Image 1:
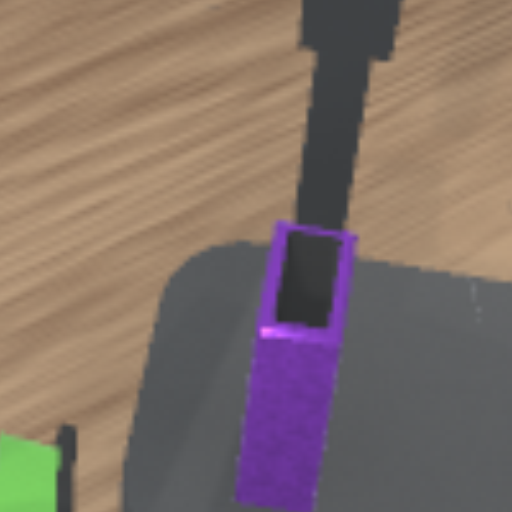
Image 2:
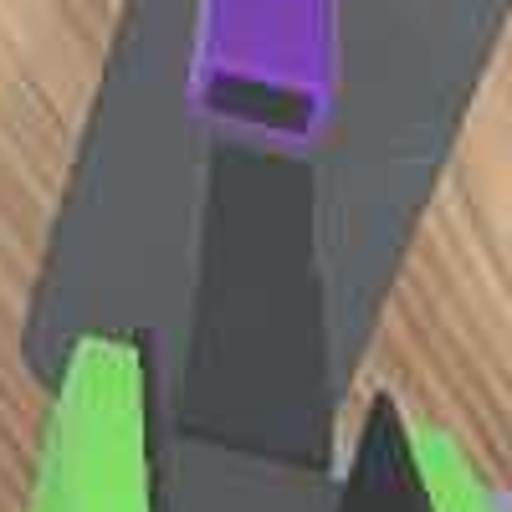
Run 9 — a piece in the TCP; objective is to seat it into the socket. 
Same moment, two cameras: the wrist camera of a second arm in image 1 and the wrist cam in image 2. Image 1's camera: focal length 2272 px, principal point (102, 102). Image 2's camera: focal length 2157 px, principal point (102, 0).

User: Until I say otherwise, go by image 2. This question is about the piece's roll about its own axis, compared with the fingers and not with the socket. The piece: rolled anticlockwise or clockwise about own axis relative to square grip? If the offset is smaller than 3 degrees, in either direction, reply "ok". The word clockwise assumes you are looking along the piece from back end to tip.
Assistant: ok
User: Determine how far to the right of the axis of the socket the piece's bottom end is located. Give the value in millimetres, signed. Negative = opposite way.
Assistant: -0.1
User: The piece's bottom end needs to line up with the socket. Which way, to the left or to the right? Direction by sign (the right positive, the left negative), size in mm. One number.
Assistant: 0.1
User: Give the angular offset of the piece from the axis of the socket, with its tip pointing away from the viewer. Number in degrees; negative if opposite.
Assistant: 0
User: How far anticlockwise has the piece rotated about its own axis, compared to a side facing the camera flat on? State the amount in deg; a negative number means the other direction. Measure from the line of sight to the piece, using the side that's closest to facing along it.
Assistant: -15
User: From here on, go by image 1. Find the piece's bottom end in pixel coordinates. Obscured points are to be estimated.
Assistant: (325, 186)
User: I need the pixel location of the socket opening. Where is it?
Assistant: (308, 278)
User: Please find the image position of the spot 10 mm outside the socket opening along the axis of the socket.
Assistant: (320, 196)
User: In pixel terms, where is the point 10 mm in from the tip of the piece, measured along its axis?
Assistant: (338, 96)
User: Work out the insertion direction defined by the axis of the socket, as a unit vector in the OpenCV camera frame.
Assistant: [-0.04, 0.72, 0.69]
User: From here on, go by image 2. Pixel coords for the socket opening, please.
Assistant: (260, 102)
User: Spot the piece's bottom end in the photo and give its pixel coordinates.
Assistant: (256, 168)
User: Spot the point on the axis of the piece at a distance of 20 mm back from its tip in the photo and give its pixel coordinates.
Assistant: (249, 297)
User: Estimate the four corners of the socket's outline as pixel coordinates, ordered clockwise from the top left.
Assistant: (215, 68), (319, 98), (304, 136), (201, 107)
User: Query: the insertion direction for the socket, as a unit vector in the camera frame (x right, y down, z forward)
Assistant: [0.09, -0.49, 0.87]
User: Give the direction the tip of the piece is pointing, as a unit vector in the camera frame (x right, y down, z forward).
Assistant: [0.09, -0.49, 0.87]
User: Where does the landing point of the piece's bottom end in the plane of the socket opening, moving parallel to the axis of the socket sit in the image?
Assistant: (259, 104)
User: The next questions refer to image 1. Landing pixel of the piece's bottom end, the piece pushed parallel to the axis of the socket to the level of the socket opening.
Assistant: (311, 279)
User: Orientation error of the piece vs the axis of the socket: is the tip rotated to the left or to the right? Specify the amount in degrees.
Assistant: 0 degrees
